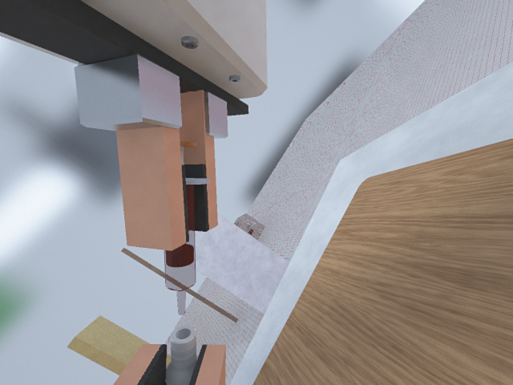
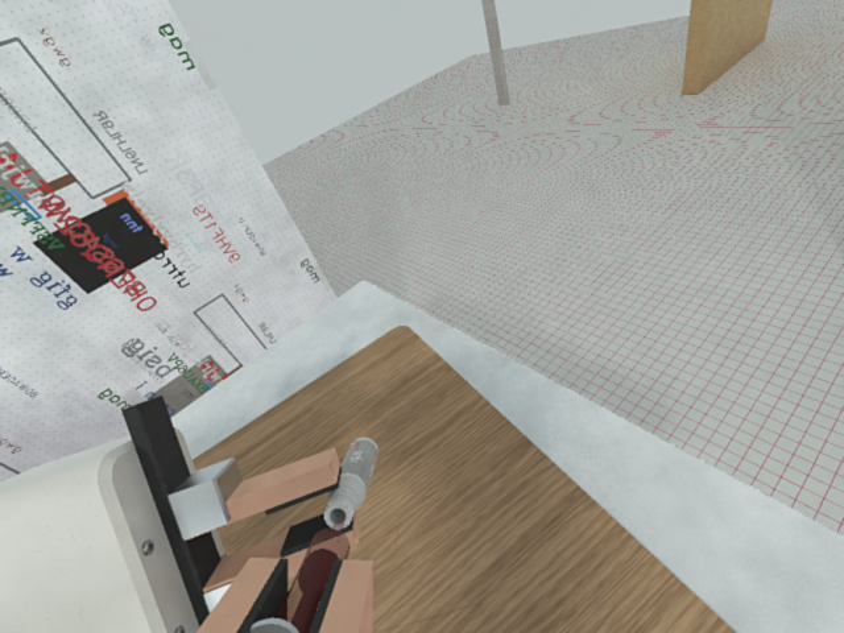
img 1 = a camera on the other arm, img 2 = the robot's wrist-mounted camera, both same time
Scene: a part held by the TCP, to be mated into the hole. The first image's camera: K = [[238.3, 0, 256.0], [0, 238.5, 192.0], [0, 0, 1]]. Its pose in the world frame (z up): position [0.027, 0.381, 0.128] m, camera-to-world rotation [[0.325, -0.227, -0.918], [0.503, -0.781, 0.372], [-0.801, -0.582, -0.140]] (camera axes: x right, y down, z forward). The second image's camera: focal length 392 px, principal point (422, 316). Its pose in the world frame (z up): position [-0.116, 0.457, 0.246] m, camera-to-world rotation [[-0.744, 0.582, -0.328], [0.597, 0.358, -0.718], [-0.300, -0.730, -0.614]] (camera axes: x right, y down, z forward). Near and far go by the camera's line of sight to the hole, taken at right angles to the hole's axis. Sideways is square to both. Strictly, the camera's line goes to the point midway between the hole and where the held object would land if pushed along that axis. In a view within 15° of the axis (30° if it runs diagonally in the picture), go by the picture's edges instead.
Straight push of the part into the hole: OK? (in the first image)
Not yet. Move the part 3.5 mm to the near side. Then guide it straight in.
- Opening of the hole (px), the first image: (183, 333)
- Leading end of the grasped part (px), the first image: (181, 312)
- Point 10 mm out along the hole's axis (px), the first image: (182, 313)
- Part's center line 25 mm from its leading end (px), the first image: (180, 260)
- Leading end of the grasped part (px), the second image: (340, 522)
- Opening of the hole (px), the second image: (337, 516)
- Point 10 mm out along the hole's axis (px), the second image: (331, 531)
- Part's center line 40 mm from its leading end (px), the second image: (308, 605)
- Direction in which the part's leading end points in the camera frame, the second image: [0.01, -0.04, 1.00]
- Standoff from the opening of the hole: 7.9 mm
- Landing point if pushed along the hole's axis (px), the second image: (344, 510)
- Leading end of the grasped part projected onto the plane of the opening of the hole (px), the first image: (182, 328)

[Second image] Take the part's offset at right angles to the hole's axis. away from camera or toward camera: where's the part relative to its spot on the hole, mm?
toward camera, 3.1 mm

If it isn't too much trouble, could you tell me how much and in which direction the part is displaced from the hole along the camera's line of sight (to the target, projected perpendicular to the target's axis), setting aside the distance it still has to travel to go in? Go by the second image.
3.1 mm toward the camera
